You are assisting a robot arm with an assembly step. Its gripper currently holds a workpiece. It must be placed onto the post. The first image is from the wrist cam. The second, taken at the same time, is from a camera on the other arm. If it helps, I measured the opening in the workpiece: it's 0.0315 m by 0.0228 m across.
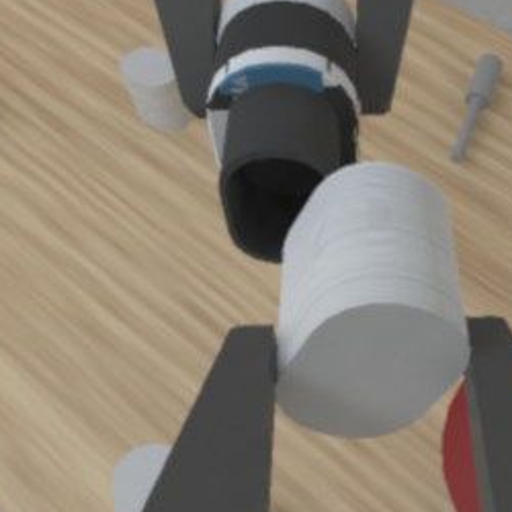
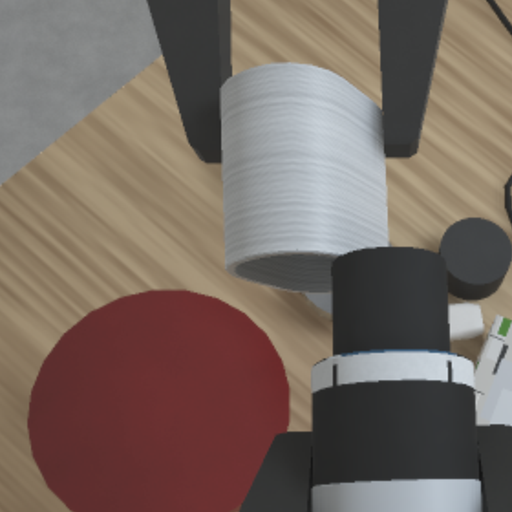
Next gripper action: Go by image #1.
Tilt the workpiece's rear end 6° away from the viewer, pivoting on its leading end. Turn it 30° anticlockwise, as seen from its rear end. Shift the workpiece 16 mm to the left and 3 mm toward the viewer. Then guide it straight on.
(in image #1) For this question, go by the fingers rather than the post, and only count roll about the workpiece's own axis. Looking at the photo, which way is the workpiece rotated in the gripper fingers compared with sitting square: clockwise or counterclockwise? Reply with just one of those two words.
clockwise
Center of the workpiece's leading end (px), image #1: (365, 235)
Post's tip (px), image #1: (281, 211)
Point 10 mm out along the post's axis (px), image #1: (278, 252)
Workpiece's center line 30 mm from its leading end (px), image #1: (369, 358)
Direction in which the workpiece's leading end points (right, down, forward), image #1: [-0.06, -0.71, 0.70]
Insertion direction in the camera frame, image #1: [-0.05, -0.78, 0.63]
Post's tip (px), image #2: (389, 275)
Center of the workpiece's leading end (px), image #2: (311, 275)
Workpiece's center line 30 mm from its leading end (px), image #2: (305, 127)
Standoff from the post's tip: 2 mm
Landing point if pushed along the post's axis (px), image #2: (311, 285)
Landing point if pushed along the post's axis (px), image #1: (365, 226)
